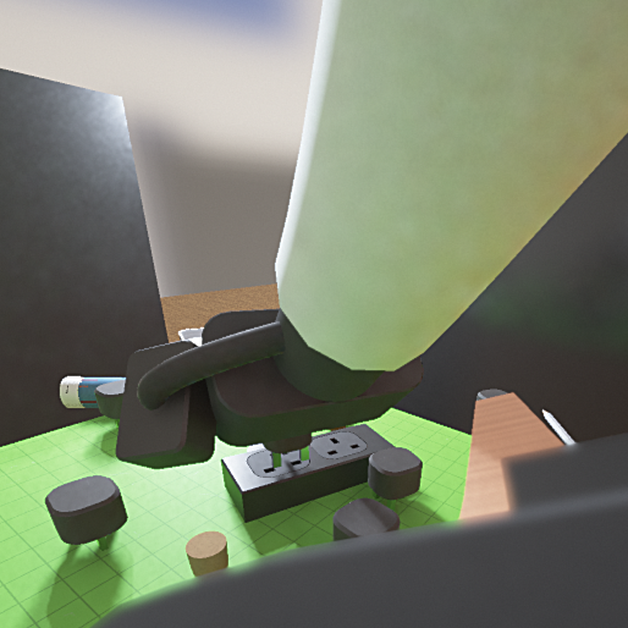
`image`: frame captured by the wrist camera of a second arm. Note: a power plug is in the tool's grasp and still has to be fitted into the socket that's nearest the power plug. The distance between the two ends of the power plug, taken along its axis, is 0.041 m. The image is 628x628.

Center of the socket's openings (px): (278, 460)
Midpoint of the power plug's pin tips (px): (286, 457)
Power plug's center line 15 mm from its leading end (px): (285, 440)
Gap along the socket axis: 5 mm
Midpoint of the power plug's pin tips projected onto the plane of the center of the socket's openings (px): (287, 462)
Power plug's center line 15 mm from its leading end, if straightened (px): (285, 440)

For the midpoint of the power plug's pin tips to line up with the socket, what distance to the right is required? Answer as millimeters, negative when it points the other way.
-7

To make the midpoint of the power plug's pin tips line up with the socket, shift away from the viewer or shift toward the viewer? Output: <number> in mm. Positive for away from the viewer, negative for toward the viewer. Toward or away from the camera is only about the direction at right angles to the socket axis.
4

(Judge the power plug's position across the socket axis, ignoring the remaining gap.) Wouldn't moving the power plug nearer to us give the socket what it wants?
No
